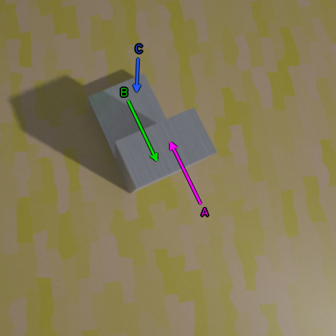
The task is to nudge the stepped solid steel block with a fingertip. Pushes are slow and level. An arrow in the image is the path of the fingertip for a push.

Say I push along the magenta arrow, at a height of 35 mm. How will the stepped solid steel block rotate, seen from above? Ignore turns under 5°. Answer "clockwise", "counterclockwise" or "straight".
counterclockwise
